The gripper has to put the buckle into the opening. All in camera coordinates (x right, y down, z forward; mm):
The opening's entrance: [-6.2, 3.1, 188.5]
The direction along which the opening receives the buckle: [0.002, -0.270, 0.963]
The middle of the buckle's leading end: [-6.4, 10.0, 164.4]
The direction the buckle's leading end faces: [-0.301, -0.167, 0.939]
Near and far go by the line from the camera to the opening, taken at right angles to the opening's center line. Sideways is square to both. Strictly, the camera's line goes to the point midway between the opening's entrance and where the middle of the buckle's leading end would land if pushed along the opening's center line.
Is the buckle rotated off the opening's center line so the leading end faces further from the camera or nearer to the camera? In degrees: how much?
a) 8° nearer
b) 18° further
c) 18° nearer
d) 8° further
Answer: d
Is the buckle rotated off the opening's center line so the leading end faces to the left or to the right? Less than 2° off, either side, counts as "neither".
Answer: left
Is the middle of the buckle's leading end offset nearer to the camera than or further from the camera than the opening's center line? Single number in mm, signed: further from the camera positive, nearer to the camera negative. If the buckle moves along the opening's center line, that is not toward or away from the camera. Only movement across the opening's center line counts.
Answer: 0.2
